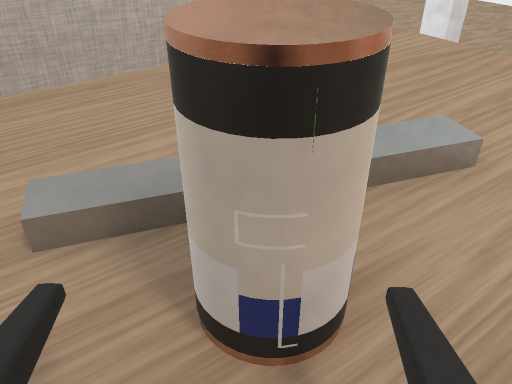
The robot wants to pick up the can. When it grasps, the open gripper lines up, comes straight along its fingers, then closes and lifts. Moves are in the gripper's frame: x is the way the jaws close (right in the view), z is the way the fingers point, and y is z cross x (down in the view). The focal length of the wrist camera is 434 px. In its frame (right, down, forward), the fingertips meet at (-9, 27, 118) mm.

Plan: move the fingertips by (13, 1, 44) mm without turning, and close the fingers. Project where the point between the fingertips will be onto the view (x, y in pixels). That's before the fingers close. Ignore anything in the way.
(269, 201)

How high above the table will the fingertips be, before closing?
60 mm

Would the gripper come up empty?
No.

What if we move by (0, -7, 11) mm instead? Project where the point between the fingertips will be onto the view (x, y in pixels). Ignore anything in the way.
(226, 246)

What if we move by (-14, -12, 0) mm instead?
(166, 258)

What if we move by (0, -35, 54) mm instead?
(232, 94)

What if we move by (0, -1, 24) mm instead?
(230, 231)
